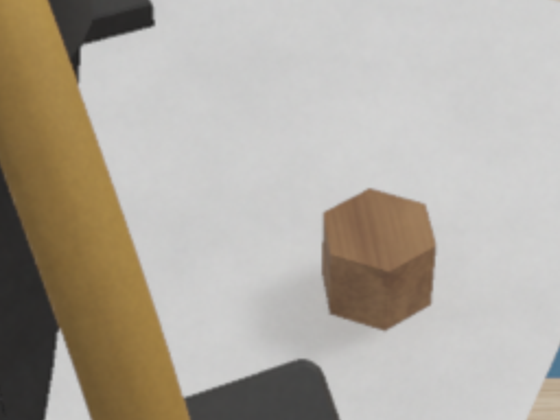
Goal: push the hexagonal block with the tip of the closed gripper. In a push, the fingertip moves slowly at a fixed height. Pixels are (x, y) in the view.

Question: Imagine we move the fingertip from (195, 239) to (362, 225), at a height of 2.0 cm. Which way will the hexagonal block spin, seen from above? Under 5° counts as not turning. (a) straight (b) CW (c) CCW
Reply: b
